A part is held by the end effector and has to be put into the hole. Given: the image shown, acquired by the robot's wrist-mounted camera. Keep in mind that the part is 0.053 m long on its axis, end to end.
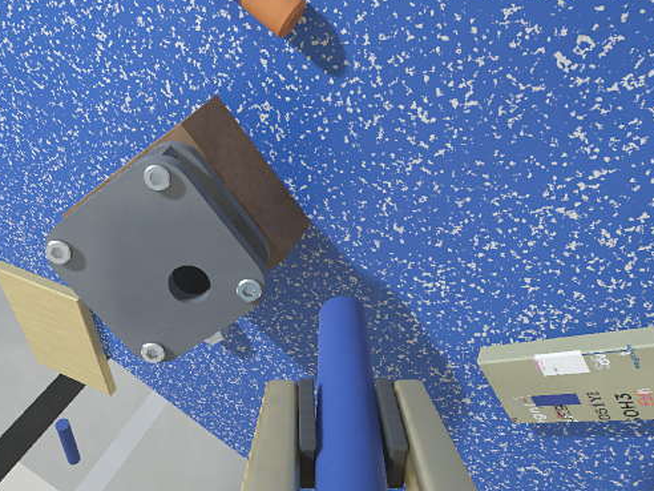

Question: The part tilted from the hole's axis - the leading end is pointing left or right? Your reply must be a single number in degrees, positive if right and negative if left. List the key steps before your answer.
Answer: Leading end at (342, 316)
30 mm back along its center line: (347, 415)
If it were straight, that would be at (354, 413)
The difference has a component of 6.5 px left
At about 6.6 px/mm, that's 6.5 / 6.6 = 1.0 mm
Its tail end leans asin(1.0 / 30) = 2° that way, so its leading end points right
Answer: 2
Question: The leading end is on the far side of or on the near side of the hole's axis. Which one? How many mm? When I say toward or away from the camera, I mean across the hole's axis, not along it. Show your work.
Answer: Leading end at (342, 316), hole at (189, 284)
Gap along the axis ≈ 34.0 mm
Pushed straight in, it lands at (334, 251)
Its miss has a component of 57.3 px to the near side
Scale that way ≈ 3.55 px/mm
Offset = 57.3 / 3.55 = 16.1 mm
Answer: near side, 16.1 mm
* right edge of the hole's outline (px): (210, 288)
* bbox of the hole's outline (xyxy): [167, 265, 210, 303]
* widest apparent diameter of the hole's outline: 43 px
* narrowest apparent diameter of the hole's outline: 38 px
